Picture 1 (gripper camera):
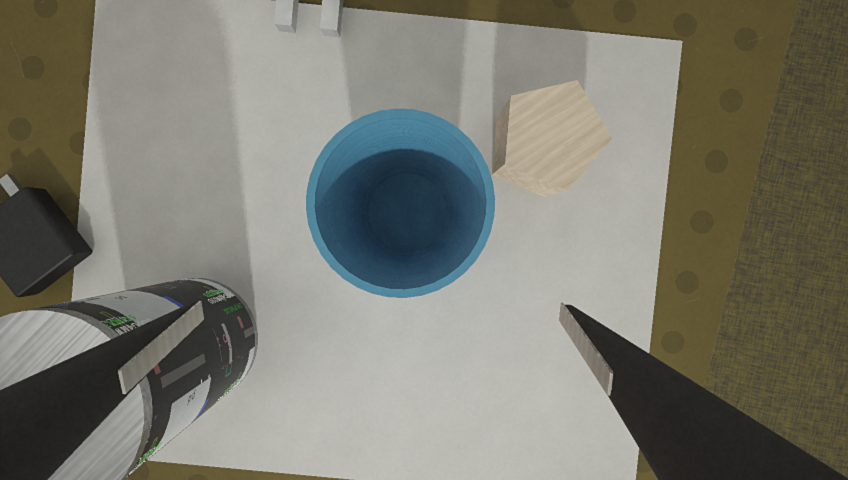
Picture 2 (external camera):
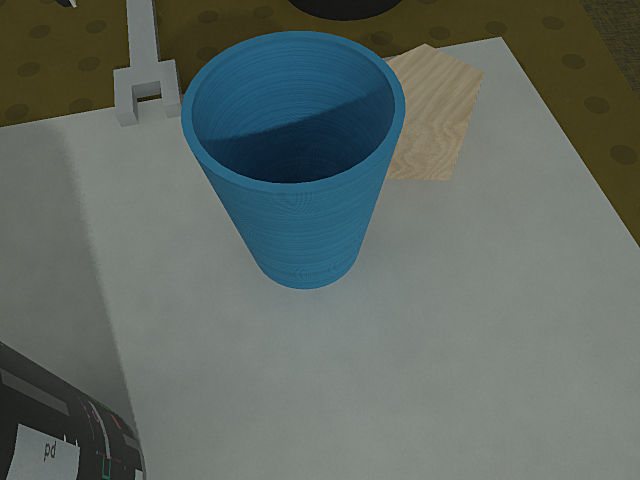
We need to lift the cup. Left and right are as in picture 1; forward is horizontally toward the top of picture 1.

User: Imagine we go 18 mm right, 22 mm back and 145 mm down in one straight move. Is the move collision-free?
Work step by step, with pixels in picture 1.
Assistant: Path of the gripper's tip: (381, 310) to (436, 304)
Height above the table: 157 mm to 13 mm
Nothing is in the way.
Answer: Yes.
